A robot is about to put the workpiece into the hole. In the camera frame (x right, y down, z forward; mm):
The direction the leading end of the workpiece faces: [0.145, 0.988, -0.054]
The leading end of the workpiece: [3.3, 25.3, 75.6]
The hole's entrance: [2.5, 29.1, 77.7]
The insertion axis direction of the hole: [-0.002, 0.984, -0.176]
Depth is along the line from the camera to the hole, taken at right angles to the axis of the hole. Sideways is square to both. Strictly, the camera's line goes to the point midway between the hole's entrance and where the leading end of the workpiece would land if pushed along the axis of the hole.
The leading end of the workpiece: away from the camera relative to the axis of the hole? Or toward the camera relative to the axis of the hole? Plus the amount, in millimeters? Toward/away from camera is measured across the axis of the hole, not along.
toward, 3 mm
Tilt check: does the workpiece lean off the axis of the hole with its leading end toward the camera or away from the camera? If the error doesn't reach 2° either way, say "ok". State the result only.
away
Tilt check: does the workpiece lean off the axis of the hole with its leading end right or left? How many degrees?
right, 8°
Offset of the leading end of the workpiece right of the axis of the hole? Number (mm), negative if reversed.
+1
